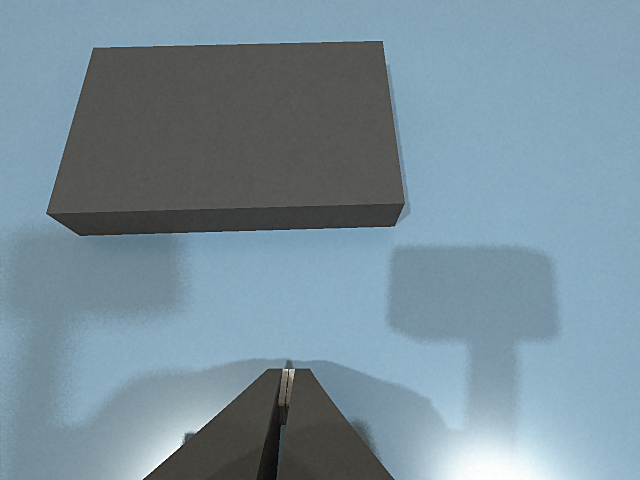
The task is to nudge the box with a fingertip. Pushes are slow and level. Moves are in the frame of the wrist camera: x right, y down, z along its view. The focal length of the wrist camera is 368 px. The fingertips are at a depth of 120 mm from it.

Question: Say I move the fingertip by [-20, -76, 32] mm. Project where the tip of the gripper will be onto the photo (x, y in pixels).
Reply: [247, 164]

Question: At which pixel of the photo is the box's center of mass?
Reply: [238, 133]

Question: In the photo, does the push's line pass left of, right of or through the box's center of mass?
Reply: Through it

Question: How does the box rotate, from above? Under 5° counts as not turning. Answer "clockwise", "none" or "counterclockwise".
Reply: none

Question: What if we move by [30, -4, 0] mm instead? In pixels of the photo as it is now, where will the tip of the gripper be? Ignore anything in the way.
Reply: [382, 364]
